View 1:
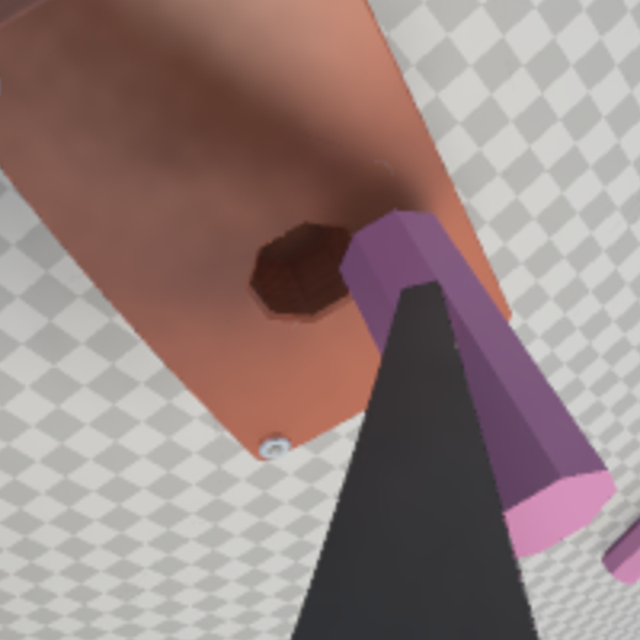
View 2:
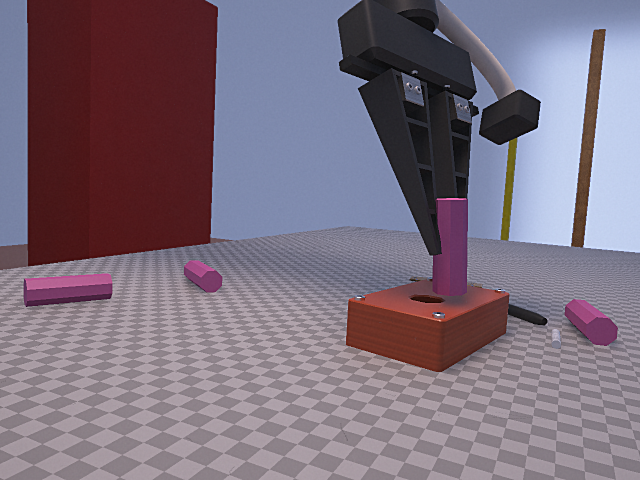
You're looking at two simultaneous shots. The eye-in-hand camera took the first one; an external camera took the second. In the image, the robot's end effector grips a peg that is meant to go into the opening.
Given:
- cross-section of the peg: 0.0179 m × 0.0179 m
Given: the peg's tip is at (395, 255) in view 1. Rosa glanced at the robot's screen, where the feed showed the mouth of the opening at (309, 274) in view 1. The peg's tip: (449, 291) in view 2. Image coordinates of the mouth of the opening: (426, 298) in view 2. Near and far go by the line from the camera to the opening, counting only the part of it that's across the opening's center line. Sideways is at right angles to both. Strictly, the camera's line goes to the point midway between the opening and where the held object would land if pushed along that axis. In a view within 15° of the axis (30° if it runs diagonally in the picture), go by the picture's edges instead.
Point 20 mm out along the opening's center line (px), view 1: (346, 348)
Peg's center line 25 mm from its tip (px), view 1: (456, 360)
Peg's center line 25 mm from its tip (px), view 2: (450, 249)
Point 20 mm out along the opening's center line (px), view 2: (429, 266)
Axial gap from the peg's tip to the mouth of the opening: 7 mm
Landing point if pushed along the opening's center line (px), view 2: (448, 303)
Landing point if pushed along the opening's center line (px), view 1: (380, 233)
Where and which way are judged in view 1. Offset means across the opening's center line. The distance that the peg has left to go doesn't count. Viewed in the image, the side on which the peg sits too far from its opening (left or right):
Right
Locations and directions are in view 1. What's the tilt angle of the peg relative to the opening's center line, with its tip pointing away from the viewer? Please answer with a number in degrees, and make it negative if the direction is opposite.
-4
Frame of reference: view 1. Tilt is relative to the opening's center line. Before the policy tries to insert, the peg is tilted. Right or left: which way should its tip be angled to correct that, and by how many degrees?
Left, 2 degrees
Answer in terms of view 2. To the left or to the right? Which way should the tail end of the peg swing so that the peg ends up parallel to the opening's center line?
Right
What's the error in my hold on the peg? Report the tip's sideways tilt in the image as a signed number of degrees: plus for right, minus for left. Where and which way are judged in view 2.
4°
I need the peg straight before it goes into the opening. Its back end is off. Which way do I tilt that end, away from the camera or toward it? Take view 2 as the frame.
Away from the camera.
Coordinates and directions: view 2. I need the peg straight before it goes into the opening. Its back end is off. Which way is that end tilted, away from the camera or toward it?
Toward the camera.
